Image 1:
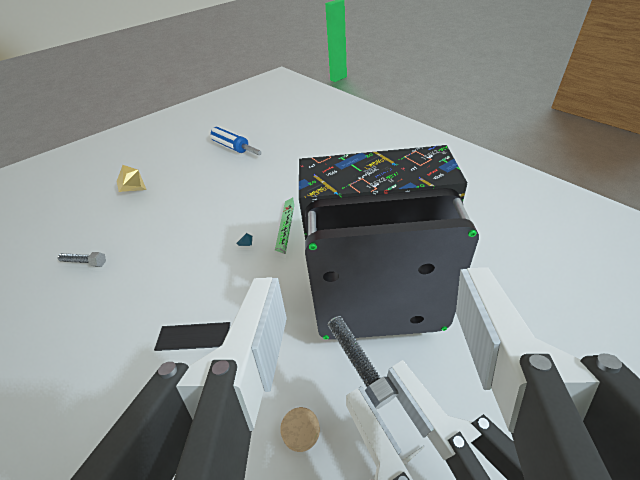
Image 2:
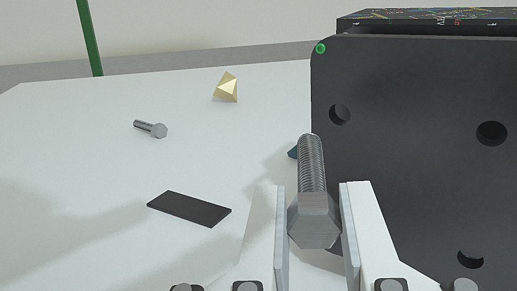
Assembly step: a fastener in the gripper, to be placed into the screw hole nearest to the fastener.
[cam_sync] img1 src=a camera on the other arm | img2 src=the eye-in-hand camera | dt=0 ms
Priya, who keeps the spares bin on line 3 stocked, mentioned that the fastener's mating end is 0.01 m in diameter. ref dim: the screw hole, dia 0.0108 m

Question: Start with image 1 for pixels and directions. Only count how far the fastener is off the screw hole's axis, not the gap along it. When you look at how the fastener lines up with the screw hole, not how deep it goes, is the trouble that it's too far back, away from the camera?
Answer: Yes
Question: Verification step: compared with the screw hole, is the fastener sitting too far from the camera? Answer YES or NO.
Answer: YES
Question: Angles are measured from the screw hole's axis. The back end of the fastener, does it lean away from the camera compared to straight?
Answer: Yes
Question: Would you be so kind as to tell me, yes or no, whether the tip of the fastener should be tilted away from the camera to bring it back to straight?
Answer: Yes
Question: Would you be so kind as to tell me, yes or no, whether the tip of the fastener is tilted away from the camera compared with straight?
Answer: No
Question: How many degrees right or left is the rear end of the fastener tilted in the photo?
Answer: 27° right.
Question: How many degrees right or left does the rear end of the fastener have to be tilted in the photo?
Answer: 27° left.
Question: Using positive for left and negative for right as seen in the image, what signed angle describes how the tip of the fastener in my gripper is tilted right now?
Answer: 27°
